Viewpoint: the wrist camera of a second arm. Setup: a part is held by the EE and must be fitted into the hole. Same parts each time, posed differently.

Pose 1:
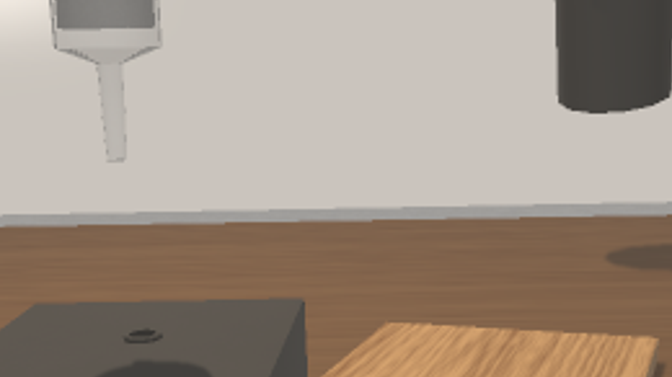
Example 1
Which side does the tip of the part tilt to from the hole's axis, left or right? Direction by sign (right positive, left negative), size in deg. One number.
-1.8

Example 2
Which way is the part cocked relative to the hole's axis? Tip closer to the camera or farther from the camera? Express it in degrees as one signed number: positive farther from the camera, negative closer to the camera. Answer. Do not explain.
-1.0

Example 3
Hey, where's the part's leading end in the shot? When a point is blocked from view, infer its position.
(117, 160)

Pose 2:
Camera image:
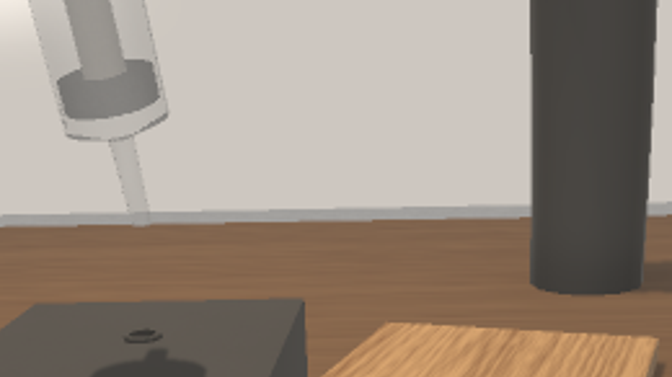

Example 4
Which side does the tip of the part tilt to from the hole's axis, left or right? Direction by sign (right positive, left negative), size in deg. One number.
7.6

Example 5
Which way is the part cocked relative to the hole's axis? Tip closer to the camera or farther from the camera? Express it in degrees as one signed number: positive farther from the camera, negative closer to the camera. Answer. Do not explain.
10.9

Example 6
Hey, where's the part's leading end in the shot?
(142, 223)

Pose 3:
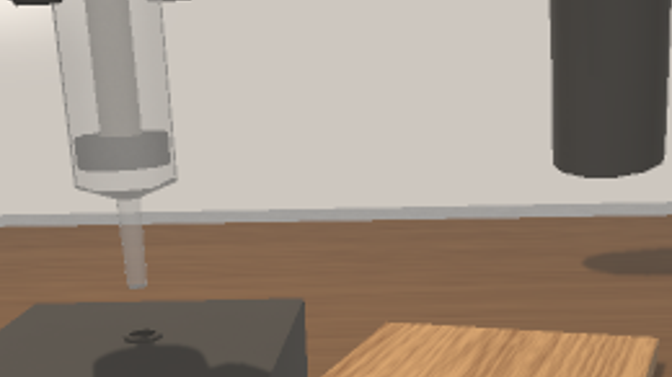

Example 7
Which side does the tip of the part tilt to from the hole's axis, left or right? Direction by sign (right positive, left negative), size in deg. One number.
0.0

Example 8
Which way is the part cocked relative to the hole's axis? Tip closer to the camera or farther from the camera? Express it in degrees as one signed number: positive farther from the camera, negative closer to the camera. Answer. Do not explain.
0.0

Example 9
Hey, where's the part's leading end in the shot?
(137, 286)

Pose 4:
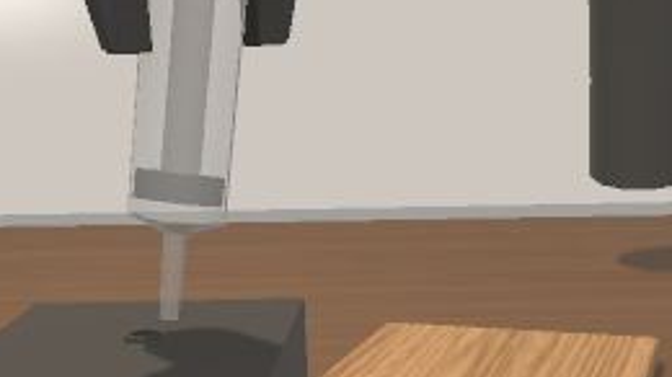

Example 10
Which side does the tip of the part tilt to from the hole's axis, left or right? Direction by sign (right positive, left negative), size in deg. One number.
-10.2

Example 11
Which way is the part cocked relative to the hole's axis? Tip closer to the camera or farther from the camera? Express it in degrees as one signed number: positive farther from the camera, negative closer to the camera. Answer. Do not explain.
-5.4

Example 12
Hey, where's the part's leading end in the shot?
(168, 318)

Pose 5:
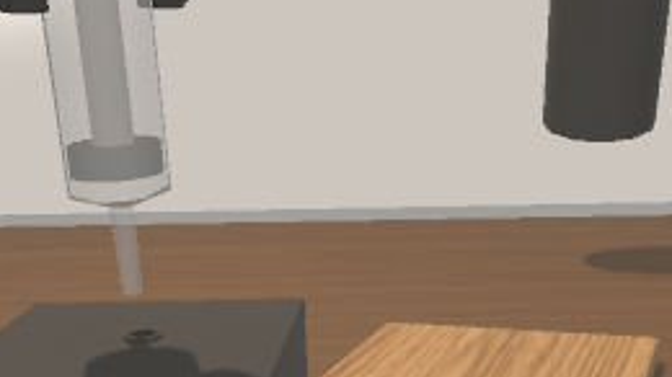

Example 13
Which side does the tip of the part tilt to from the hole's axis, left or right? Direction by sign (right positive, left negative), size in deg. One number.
0.8

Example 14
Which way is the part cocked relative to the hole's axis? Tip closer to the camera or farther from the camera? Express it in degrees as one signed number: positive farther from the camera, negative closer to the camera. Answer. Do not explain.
3.0

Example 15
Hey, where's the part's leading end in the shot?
(132, 293)

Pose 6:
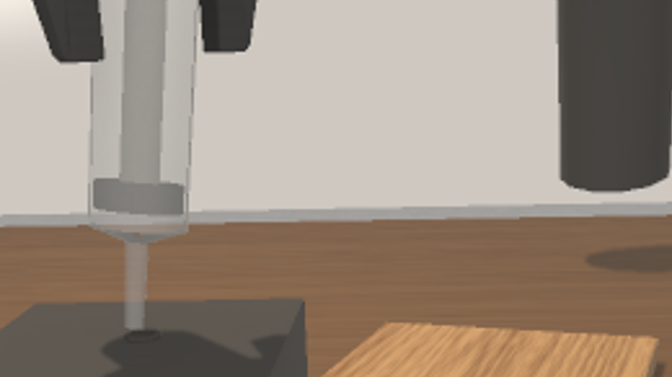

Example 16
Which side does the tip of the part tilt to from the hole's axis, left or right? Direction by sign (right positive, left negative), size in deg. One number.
-8.2

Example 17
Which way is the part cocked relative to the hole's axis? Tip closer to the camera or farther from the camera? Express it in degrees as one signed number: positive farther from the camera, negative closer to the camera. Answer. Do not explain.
-4.0

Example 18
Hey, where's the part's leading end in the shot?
(134, 327)
